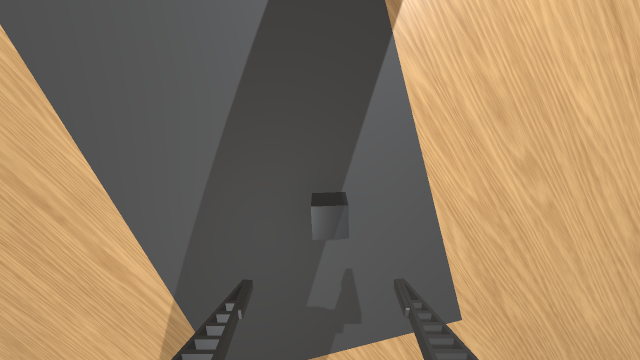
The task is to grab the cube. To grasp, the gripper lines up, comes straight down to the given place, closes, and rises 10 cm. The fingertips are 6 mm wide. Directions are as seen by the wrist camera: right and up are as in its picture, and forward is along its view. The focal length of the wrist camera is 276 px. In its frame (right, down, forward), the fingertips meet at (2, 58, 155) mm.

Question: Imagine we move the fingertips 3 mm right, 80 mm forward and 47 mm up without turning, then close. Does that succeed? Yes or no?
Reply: No
